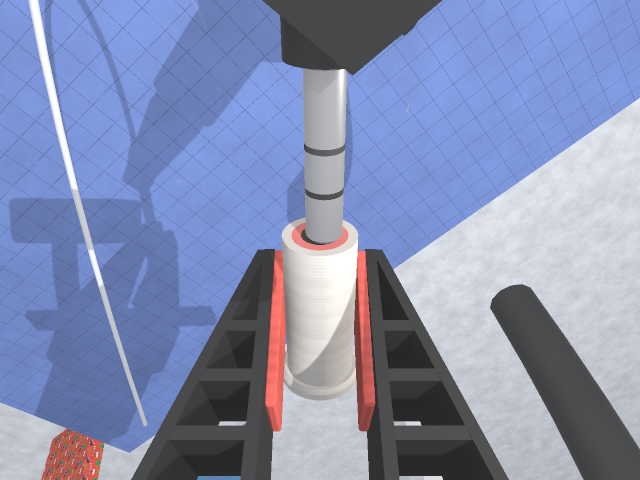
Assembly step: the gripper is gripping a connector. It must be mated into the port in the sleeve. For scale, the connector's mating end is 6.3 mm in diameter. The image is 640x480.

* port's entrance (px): [320, 234]
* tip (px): [324, 237]
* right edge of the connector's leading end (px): [336, 237]
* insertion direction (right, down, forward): [0.00, 0.85, 0.53]

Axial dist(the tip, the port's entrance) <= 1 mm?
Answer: yes
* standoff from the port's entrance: 0 mm
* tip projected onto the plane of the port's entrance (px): [324, 238]

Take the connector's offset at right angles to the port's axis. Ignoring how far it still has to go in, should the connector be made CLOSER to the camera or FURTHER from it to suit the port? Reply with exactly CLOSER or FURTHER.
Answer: FURTHER

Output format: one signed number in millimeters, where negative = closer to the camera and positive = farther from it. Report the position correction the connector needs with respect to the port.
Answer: 1
